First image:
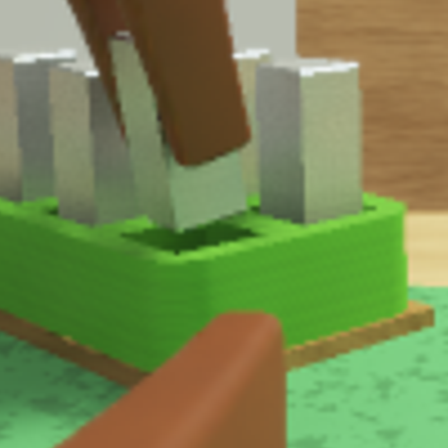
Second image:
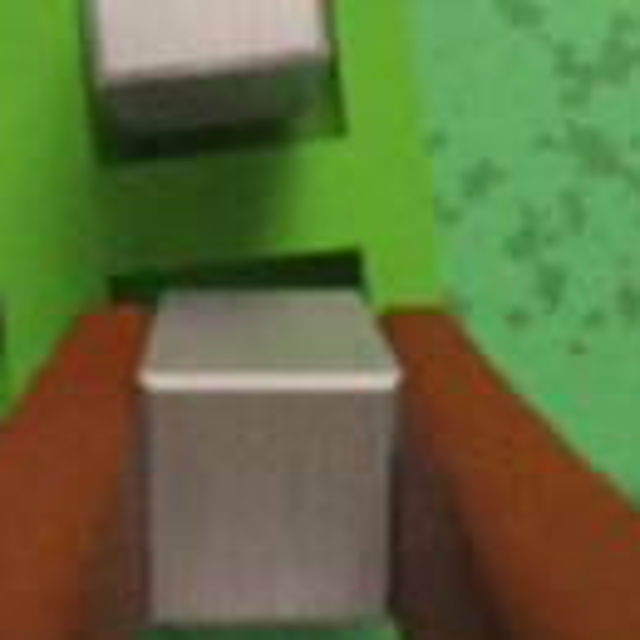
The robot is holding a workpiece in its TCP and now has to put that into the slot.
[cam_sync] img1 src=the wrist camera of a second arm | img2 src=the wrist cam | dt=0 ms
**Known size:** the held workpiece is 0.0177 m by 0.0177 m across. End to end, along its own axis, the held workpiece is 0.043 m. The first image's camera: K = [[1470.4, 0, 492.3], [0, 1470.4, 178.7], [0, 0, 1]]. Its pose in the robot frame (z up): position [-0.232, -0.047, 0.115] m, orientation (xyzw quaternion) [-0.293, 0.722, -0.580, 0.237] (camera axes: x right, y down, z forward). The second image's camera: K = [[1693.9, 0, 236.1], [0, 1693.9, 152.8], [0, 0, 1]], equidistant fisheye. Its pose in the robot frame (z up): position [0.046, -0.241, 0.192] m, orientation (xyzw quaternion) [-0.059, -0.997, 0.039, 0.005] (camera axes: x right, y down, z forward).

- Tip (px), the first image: (195, 216)
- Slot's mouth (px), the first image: (191, 234)
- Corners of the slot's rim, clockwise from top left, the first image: (115, 235), (204, 216), (267, 234), (176, 254)
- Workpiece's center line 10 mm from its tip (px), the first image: (187, 174)
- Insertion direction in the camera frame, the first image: [0.00, 0.98, 0.22]
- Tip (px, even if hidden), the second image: (261, 385)
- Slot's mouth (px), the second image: (249, 388)
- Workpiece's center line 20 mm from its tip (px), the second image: (264, 431)
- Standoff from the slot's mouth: 4.4 mm
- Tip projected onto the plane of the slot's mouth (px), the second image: (260, 382)
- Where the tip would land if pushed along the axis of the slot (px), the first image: (195, 235)
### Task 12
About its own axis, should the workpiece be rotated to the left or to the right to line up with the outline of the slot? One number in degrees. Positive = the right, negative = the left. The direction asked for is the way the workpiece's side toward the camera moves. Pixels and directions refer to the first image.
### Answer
6.8
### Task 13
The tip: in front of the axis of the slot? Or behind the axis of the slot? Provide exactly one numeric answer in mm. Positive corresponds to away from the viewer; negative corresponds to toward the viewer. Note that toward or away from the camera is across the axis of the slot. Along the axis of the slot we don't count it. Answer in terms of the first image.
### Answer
-0.6
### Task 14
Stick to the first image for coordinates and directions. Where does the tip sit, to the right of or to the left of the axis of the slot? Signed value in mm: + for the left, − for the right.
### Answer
-1.0
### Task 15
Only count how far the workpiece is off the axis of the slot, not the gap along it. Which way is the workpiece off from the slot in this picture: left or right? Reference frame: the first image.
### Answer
right
